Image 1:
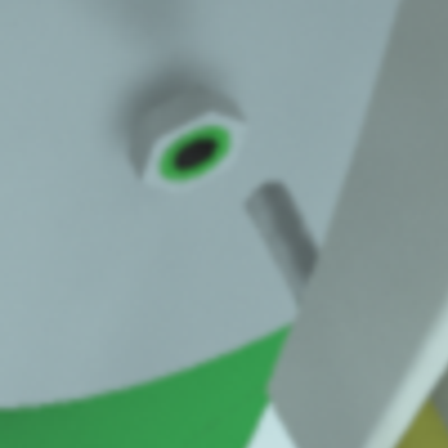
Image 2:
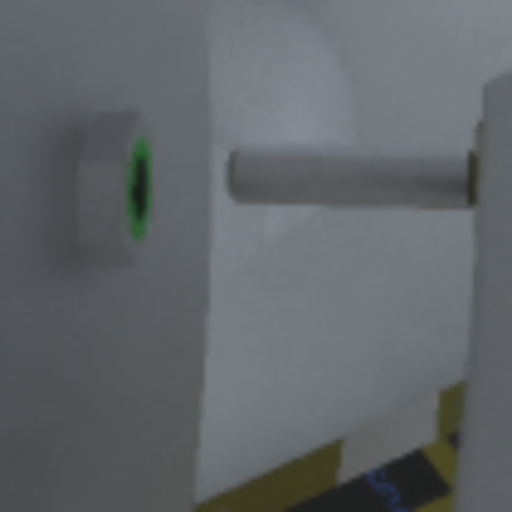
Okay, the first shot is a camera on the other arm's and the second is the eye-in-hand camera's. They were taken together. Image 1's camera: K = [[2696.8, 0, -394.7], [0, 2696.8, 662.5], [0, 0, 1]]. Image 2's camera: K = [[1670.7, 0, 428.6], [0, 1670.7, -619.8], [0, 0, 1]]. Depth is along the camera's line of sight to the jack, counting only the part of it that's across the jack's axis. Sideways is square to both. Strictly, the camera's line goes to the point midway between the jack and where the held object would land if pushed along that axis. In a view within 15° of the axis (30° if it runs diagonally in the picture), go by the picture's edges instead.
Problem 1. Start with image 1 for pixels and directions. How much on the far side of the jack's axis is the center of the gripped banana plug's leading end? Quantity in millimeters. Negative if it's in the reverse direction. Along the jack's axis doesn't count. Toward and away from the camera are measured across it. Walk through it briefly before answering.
Image 1: leading end at (263, 192), jack at (195, 153)
Image 2: leading end at (230, 172), jack at (139, 188)
Let g be the gap along the axis, d the offset away from image 1's camera, and s the offset to the right in image 1
s ≈ 3.5 mm
In image 1 it looks 6.1 mm out along the axis: 0.82 g + 0.57 d = 6.1
In image 2 it looks -0.8 mm across the axis (down is positive): -0.97 d - 0.26 s = -0.8
Solving: g = 7.5 mm, d = -0.1 mm
Answer: -0.1
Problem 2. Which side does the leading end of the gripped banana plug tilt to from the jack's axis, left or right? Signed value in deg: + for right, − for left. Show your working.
Leading end at (263, 192)
10 mm back along its center line: (307, 273)
If it were straight, that would be at (310, 275)
The difference has a component of 1.8 px left
At about 11.88 px/mm, that's 1.8 / 11.88 = 0.2 mm
Its rear end leans asin(0.2 / 10) = 1° that way, so its leading end points right
Answer: 1
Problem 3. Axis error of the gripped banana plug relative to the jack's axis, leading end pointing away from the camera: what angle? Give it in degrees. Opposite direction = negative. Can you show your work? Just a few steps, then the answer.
If it were straight, the gripped banana plug would be seen about 57° from end-on
It's seen about 54° from end-on
Its rear end leans 57 - 54 = 3° towards the camera, so its leading end points away from the camera
Answer: 3
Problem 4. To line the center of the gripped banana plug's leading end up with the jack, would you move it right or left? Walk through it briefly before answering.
Leading end at (263, 192), jack at (195, 153)
Gap along the axis ≈ 7.5 mm
Pushed straight in, it lands at (229, 132)
Its miss has a component of 39.9 px right
Scale that way ≈ 11.4 px/mm
Offset = 39.9 / 11.4 = 3.5 mm
Answer: Left
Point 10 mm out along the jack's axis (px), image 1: (240, 233)
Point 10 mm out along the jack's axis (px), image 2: (272, 183)
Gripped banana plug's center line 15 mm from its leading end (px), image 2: (436, 177)
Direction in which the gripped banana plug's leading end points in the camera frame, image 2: [-1.00, 0.02, 0.09]
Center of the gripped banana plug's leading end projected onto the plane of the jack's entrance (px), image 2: (128, 176)
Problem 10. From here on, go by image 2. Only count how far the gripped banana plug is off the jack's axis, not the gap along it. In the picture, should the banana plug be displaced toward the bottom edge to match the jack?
Yes
